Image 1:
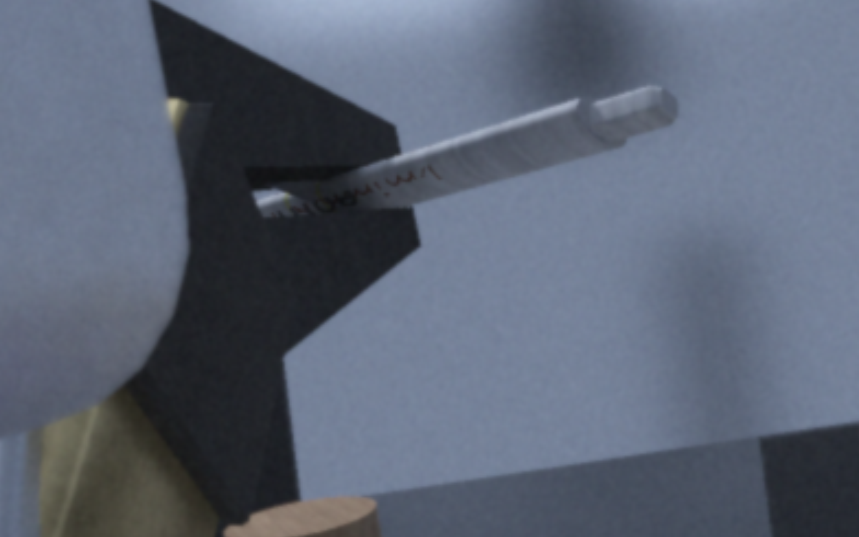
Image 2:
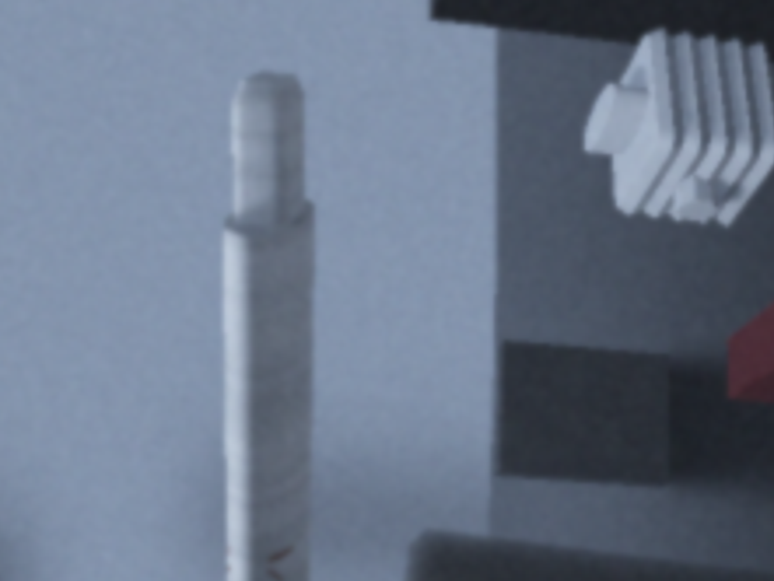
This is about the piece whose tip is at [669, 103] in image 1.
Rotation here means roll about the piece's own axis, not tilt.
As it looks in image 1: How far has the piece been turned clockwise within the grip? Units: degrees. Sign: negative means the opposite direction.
+20

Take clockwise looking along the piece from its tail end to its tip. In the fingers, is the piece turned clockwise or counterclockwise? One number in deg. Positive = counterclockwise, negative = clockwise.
+20

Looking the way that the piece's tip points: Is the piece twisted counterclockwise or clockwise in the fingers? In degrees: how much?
counterclockwise, 20°
